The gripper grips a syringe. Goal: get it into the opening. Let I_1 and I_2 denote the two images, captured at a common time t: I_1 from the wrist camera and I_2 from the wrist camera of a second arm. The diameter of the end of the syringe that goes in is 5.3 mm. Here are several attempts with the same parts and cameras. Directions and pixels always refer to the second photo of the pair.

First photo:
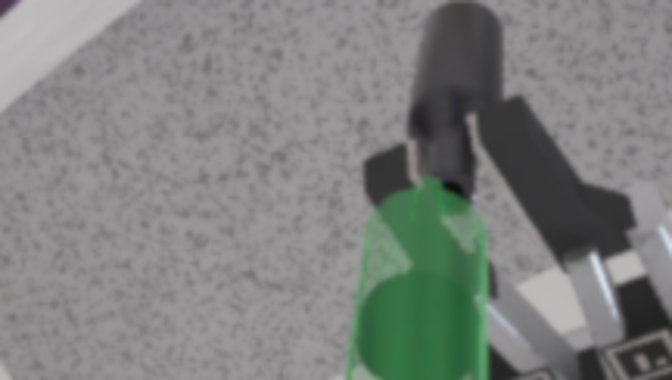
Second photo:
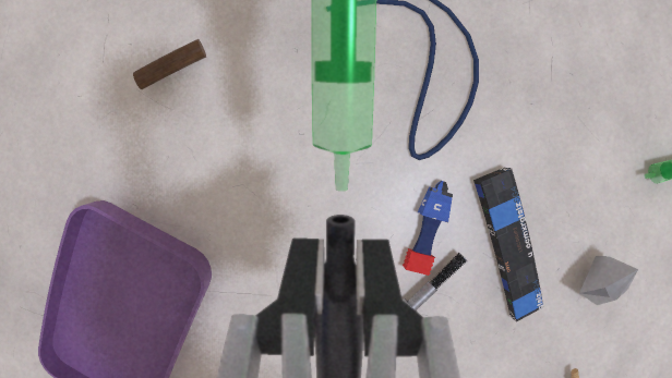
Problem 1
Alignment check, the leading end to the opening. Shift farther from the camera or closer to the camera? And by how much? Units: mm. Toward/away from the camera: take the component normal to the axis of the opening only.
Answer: 7 mm closer
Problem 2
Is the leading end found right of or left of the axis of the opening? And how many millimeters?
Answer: 0 mm
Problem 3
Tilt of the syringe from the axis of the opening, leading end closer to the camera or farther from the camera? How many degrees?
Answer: 3° farther
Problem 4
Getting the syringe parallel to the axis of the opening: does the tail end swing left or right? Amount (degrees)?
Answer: 0°

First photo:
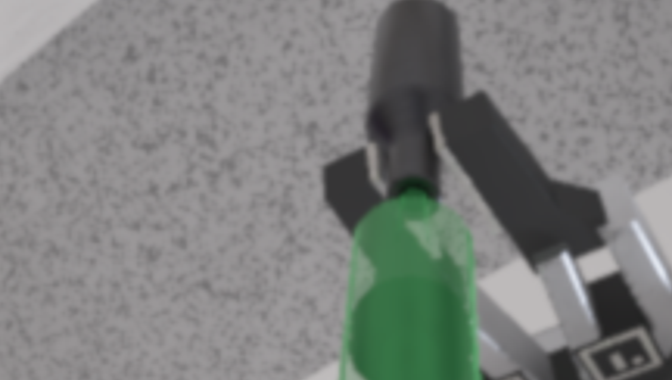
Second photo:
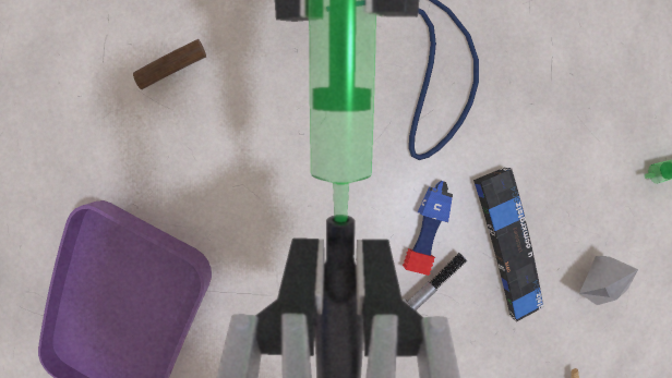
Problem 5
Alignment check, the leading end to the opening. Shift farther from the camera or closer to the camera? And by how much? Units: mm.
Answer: 0 mm
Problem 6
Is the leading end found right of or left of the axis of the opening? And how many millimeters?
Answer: 0 mm
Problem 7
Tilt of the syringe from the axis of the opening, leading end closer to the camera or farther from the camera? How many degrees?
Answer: 0°
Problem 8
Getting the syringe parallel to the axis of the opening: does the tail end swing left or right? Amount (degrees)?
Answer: 0°
